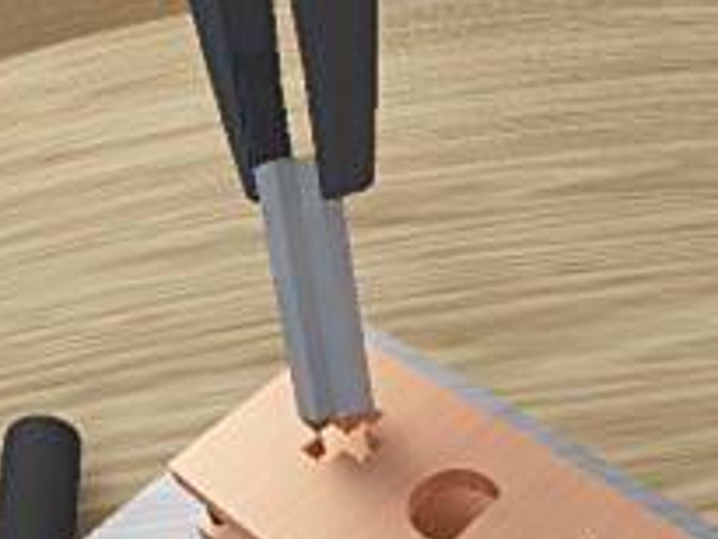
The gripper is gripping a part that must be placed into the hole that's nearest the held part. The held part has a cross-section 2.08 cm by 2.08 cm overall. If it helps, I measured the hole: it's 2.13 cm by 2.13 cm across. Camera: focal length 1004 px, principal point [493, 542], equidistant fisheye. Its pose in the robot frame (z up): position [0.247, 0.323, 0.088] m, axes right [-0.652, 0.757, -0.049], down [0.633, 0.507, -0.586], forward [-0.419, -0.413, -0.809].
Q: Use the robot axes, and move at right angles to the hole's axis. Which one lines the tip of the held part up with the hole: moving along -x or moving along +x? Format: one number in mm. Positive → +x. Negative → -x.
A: 1
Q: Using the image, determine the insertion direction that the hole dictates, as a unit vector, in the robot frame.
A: [0.00, 0.00, -1.00]
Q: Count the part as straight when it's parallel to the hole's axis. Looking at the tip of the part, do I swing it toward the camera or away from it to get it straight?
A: Away
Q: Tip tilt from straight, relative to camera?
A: 27° toward the camera.
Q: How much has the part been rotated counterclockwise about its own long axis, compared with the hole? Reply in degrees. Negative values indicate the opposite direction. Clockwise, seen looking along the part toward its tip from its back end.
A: 8
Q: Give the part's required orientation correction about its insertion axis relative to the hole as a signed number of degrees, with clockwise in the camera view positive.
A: 8°
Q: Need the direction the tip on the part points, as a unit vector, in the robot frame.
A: [0.30, 0.34, -0.89]
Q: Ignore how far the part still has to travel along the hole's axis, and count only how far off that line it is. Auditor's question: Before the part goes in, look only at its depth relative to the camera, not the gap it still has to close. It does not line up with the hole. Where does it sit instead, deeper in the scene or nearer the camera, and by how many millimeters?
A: Deeper in the scene, 2 mm
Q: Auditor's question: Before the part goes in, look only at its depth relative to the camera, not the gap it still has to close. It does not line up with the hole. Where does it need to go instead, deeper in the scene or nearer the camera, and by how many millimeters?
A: Nearer the camera, 2 mm
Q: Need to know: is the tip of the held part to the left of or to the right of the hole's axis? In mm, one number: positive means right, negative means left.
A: 0
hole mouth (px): [342, 431]
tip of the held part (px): [336, 407]
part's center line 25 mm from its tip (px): [320, 315]
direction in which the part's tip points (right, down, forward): [0.11, 0.88, 0.46]
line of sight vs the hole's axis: 44°
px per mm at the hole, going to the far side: 2.7
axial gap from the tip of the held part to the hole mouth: 7 mm
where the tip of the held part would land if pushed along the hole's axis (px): [340, 426]
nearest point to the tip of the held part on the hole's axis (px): [338, 412]
